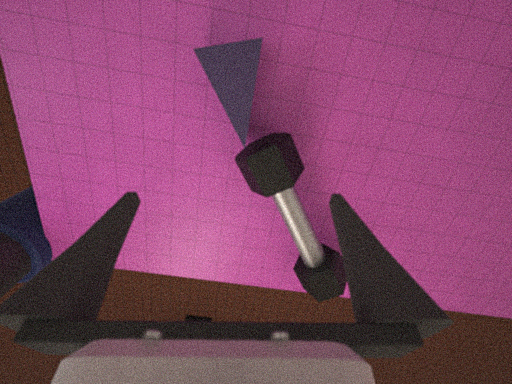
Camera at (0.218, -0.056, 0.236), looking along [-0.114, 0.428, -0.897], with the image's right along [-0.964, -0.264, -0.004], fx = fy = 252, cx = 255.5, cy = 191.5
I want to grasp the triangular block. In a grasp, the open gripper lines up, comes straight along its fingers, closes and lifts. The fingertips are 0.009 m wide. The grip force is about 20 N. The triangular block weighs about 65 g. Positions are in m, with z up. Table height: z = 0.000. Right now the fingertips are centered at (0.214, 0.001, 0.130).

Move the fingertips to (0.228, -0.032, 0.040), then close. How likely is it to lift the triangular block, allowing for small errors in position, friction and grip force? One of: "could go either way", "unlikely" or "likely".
could go either way
